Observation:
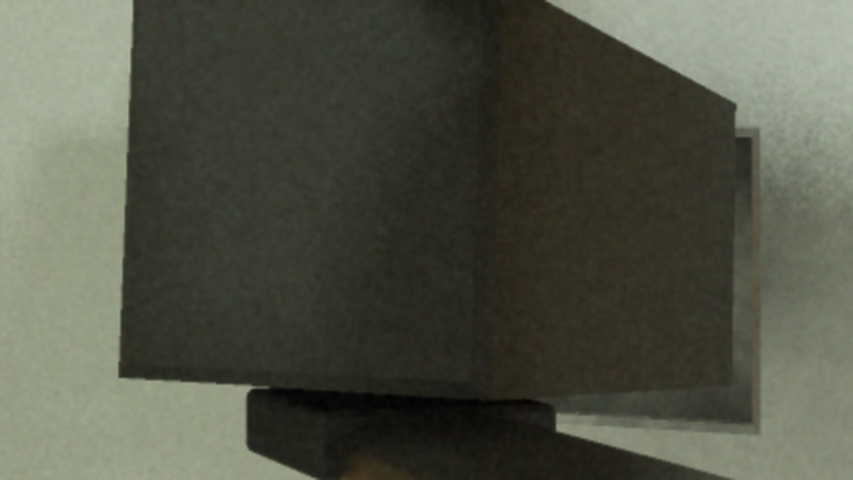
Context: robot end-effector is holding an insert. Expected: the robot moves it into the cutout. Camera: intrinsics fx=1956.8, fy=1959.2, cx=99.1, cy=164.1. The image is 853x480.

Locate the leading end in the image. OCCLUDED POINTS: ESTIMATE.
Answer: [596, 242]
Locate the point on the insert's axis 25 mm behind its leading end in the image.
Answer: [528, 229]
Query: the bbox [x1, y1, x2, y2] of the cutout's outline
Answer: [468, 136, 751, 426]
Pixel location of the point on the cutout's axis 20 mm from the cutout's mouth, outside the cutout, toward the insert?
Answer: [563, 287]
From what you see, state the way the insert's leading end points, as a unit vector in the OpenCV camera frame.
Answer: [0.49, 0.09, 0.87]
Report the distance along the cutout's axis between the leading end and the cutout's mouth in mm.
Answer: Hard to tell from nearly end-on: roughly 0 to 15 mm. A look from the side would settle it.
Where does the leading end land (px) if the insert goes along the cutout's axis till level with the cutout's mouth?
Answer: [616, 239]
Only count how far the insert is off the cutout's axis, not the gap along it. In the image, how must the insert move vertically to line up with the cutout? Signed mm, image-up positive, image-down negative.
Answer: -4.5 mm
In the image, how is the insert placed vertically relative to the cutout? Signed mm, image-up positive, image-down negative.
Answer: +4.5 mm
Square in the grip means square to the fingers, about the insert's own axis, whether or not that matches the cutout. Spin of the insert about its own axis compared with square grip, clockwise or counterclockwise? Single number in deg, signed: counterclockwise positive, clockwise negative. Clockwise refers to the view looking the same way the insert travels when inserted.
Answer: 0
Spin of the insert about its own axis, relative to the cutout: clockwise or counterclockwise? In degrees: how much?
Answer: 0°
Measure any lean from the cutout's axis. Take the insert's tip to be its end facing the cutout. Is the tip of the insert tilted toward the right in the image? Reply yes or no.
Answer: yes
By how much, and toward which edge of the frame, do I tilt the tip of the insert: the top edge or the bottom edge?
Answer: 5° toward the top edge
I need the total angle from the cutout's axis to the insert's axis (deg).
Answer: 6
